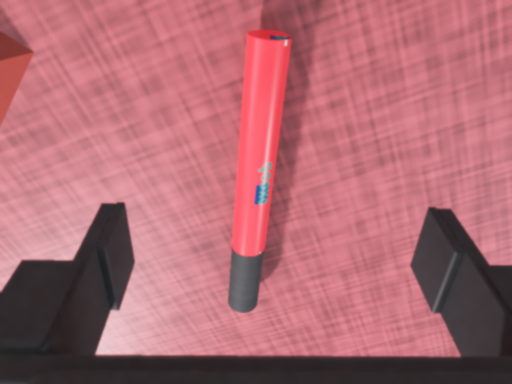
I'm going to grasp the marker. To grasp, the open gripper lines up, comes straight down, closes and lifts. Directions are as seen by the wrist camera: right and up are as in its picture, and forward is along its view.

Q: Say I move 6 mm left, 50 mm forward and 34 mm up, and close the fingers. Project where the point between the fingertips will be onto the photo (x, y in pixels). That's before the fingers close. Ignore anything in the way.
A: (256, 142)

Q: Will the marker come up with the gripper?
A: Yes.
